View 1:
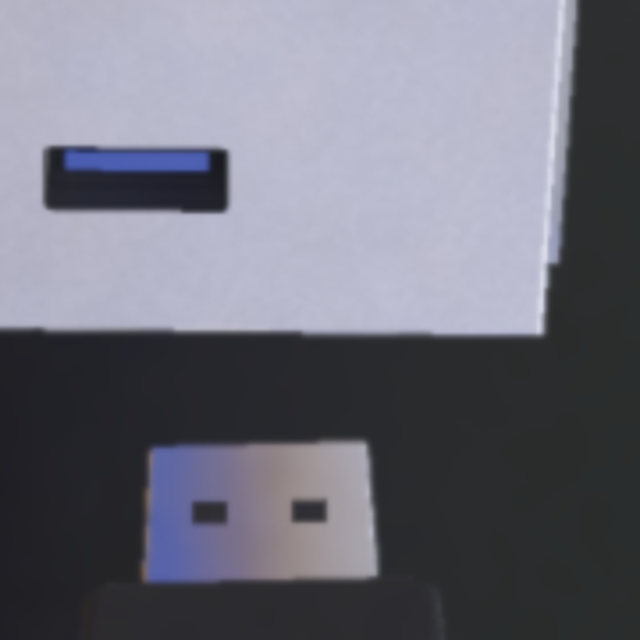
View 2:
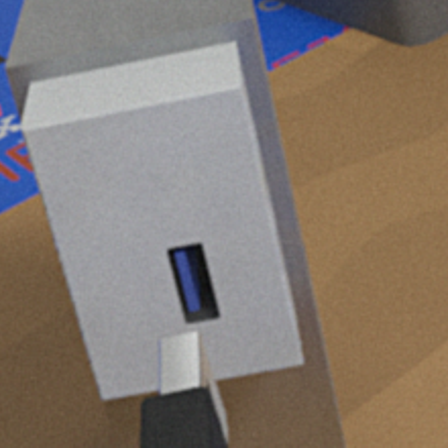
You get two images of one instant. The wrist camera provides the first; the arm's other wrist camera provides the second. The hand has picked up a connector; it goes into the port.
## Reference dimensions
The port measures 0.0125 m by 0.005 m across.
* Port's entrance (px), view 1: (136, 179)
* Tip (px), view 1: (259, 475)
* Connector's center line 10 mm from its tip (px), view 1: (261, 604)
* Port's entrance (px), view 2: (193, 283)
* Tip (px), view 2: (193, 377)
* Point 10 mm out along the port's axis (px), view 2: (195, 331)
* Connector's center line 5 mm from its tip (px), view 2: (194, 408)
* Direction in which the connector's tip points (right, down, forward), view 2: [0.01, -0.34, 0.94]
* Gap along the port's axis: 28.4 mm
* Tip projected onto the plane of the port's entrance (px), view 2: (188, 233)
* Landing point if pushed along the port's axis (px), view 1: (254, 193)
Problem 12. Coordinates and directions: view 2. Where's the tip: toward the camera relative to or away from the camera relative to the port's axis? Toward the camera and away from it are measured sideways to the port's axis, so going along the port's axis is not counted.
Toward
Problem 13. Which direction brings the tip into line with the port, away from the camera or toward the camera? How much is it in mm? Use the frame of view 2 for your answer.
Away, 8.0 mm
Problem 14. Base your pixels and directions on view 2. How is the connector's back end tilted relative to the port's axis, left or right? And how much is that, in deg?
0 degrees
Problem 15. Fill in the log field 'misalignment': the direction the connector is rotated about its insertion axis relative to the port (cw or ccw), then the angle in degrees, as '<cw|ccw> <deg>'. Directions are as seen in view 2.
ccw 3
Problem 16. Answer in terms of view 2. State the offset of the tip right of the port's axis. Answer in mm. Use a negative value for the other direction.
-0.5
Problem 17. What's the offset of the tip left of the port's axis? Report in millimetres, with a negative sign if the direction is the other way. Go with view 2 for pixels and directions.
0.5
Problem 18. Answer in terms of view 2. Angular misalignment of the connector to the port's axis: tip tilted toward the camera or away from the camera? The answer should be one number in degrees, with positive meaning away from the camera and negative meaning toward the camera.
0
